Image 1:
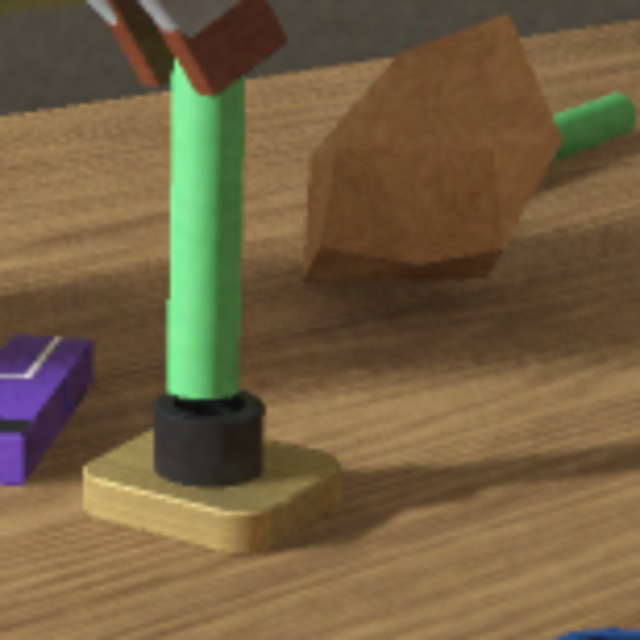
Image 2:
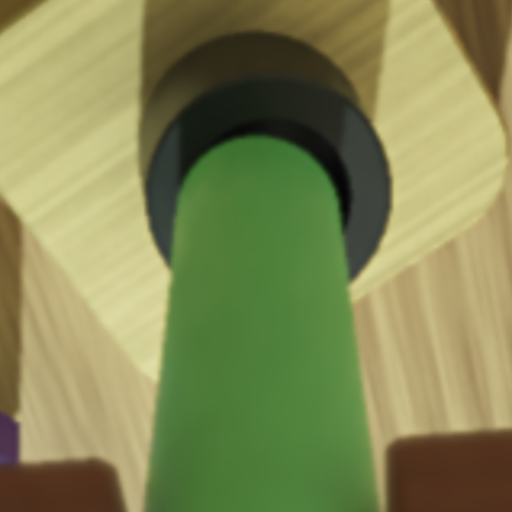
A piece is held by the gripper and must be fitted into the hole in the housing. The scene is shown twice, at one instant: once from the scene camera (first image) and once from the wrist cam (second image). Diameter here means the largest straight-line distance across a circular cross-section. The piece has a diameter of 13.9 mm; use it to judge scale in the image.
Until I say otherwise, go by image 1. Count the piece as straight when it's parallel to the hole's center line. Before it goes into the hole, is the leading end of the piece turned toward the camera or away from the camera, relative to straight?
toward
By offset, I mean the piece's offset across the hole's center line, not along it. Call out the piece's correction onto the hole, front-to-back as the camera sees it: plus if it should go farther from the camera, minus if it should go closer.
-0.8 mm
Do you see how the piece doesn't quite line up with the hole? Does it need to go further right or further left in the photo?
It needs to go further right.
